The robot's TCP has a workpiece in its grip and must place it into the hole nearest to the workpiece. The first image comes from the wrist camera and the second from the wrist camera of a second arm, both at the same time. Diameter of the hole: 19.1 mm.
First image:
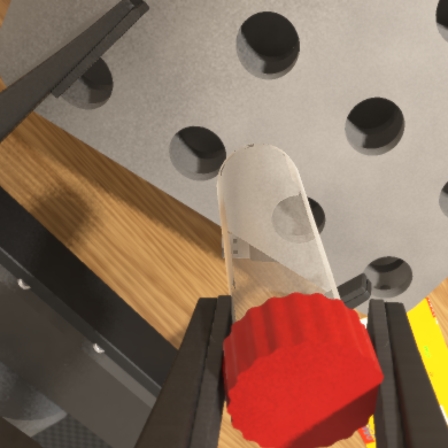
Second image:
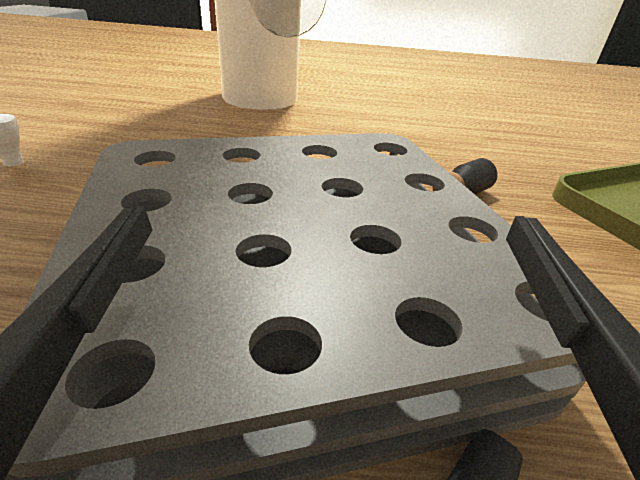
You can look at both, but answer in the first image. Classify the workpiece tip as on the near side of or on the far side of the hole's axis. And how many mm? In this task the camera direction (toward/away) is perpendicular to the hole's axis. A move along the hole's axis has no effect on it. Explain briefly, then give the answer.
The first image: tip at (254, 168), hole at (267, 46)
The second image: tip at (282, 36), hole at (263, 249)
Let g be the gap along the axis, d the offset away from the first image's camera, and s the offset to the right in the first image
s ≈ 2.0 mm
In the first image it looks 24.8 mm out along the axis: 0.27 g + 0.96 d - 0.02 s = 24.8
In the second image it looks 50.5 mm out along the axis: 0.8 g - 0.51 d + 0.31 s = 50.5
Solving: g = 66.9 mm, d = 7.1 mm
Final answer: 7.1 mm to the far side

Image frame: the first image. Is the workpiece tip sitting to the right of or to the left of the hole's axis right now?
Right

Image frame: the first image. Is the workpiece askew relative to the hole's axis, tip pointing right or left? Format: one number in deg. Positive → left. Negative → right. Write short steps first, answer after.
Tip at (254, 168)
50 mm back along its center line: (285, 305)
If it were straight, that would be at (233, 300)
The difference has a component of 52.0 px right
At about 6.05 px/mm, that's 52.0 / 6.05 = 8.6 mm
Its tail end leans asin(8.6 / 50) = 10° that way, so its tip points left
Final answer: 10
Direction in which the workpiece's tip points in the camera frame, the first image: [-0.14, -0.66, 0.74]
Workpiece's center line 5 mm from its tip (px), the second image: (285, 12)
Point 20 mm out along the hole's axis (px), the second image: (262, 198)
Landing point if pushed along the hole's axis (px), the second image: (280, 258)
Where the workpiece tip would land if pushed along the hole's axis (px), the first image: (270, 72)

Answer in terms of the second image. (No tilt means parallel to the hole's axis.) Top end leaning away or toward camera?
away

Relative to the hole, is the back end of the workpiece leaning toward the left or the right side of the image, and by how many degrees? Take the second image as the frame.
Toward the right side, 8 degrees

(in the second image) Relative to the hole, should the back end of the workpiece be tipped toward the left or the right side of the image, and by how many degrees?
Toward the left side, 8 degrees
